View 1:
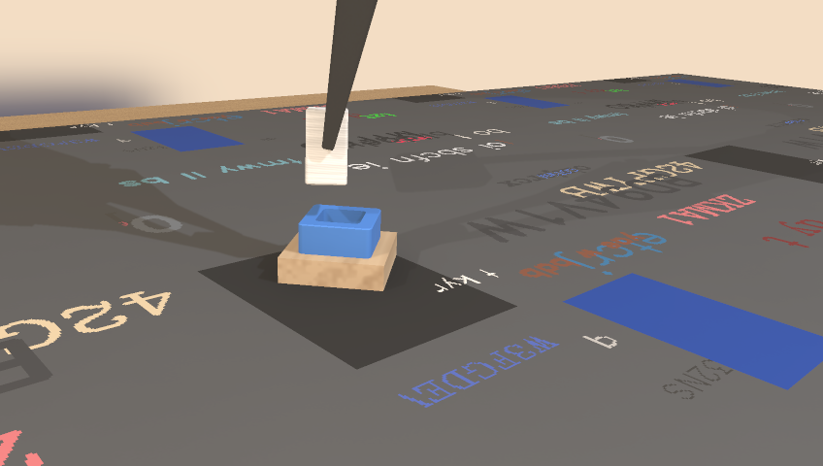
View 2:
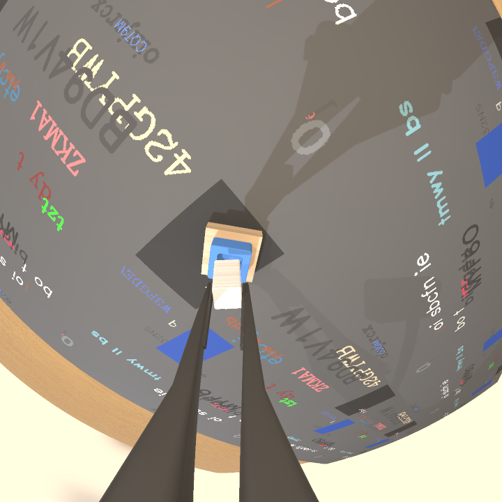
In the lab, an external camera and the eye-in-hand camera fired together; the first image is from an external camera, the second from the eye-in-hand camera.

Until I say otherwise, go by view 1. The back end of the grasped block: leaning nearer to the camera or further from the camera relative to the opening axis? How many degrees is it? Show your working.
If it were straight, the grasped block would be seen about 75° from end-on
It's seen about 80° from end-on
Its back end leans 80 - 75 = 5° further from the camera, so its tip points nearer to the camera
Final answer: further, 5°
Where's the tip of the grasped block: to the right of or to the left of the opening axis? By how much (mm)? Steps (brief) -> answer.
Tip at (326, 181), opening at (341, 215)
Gap along the axis ≈ 13.2 mm
Pushed straight in, it lands at (326, 215)
Its miss has a component of 14.8 px to the left
Scale that way ≈ 2.62 px/mm
Offset = 14.8 / 2.62 = 5.6 mm
Final answer: left, 5.6 mm
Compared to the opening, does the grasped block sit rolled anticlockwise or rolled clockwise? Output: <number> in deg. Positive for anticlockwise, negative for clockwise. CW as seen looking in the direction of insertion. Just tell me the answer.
11
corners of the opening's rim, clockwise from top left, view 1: (324, 208), (366, 211), (359, 224), (314, 220)
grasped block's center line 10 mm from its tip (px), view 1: (326, 155)
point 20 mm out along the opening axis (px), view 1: (341, 165)
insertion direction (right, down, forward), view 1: [-0.04, 0.95, 0.31]
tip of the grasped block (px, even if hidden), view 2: (227, 269)
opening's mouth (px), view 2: (228, 265)
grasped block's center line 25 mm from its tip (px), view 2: (227, 296)
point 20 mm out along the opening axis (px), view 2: (225, 283)
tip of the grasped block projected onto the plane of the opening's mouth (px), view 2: (229, 258)
